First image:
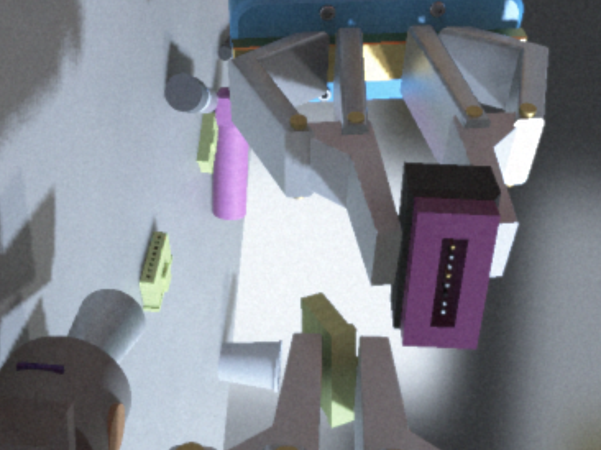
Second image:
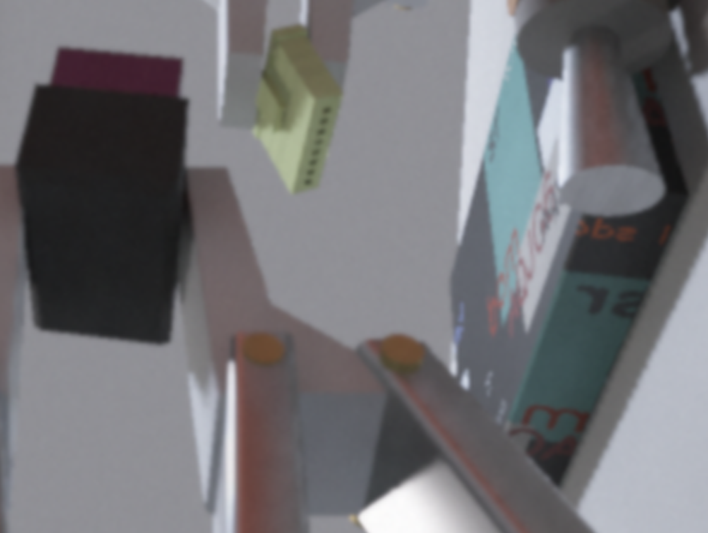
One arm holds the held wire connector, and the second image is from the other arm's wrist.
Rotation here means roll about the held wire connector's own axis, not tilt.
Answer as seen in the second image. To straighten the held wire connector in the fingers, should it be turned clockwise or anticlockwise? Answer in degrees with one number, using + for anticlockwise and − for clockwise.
3

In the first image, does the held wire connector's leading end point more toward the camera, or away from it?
Away

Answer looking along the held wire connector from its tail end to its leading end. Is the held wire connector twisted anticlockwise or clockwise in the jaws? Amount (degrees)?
3° anticlockwise
